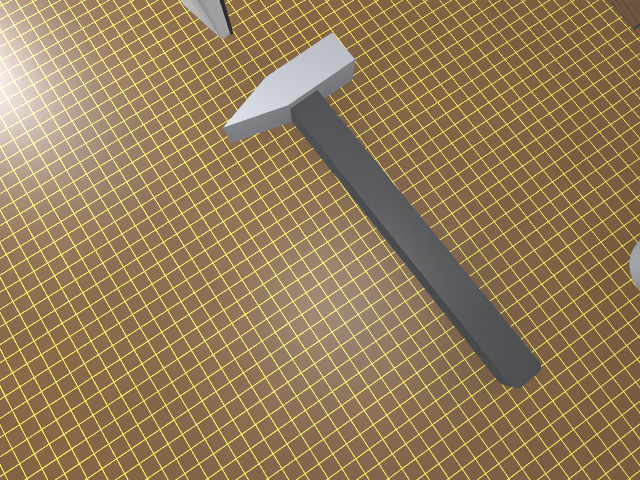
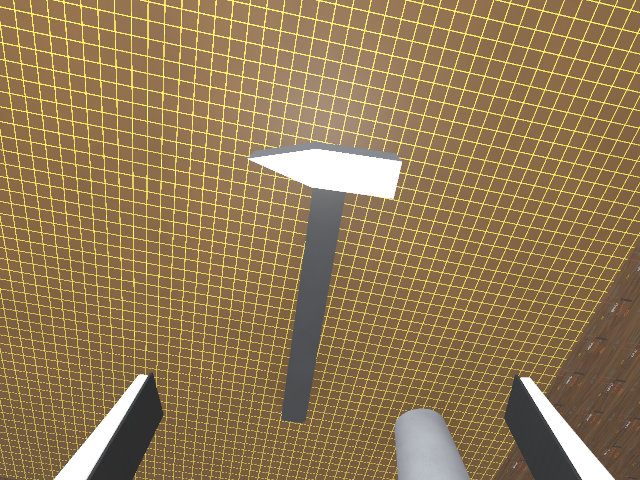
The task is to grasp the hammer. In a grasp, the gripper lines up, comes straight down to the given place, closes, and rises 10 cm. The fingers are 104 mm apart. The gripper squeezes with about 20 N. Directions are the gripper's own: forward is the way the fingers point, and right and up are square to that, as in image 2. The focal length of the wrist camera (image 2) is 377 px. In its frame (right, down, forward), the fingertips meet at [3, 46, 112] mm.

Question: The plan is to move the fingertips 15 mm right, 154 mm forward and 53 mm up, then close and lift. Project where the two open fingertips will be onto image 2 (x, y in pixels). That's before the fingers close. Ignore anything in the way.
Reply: [269, 132] and [440, 130]

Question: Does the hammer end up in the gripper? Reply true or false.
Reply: false

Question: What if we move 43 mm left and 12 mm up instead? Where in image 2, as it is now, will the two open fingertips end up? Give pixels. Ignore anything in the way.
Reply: [6, 362] and [364, 364]

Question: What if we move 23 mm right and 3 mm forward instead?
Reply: [237, 385] and [581, 388]
